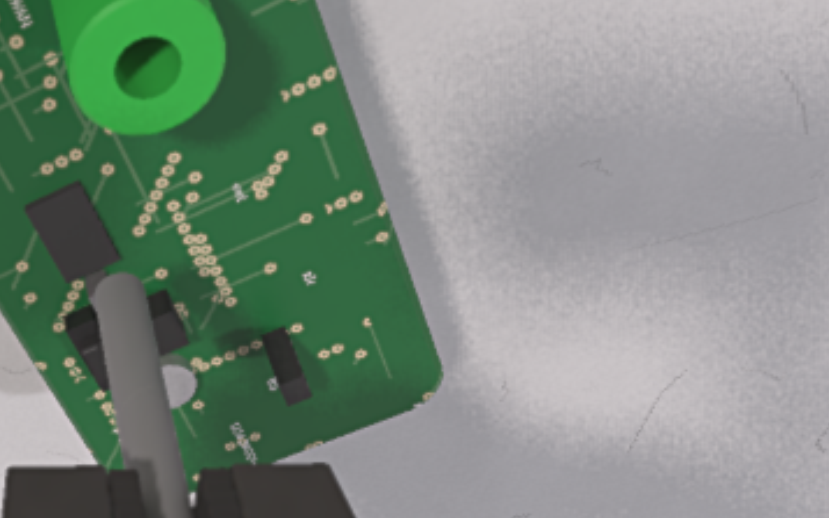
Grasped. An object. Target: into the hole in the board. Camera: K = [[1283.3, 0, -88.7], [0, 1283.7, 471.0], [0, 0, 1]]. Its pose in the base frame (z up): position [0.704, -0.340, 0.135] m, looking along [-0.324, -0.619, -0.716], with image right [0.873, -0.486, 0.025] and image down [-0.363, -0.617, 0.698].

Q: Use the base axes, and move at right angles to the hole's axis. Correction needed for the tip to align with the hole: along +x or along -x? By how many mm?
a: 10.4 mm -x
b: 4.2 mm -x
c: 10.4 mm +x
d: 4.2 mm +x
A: c

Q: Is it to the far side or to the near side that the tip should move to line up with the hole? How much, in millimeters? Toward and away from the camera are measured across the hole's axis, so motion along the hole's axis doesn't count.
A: Near side, 20.4 mm

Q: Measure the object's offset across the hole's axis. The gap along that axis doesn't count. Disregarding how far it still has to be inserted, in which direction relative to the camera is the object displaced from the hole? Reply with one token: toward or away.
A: away

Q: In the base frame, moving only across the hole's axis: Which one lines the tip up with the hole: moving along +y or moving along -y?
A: +y

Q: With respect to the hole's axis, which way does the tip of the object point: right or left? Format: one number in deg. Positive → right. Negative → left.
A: 1

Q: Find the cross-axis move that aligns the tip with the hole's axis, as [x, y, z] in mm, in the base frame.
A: [10.4, 19.0, 0.0]

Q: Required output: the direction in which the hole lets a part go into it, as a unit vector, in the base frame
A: [0.00, 0.00, -1.00]

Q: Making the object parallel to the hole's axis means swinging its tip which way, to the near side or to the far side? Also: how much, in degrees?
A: Far side, 1°
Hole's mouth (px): (147, 68)
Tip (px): (119, 291)
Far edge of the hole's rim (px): (155, 97)
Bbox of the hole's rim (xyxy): [114, 36, 181, 99]
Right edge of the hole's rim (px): (181, 57)
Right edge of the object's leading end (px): (143, 284)
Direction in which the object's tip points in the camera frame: [-0.01, -0.72, 0.70]

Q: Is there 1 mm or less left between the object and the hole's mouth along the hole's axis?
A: Yes
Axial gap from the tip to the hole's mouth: 0.2 mm
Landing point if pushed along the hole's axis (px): (118, 289)
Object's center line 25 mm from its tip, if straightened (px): (164, 484)
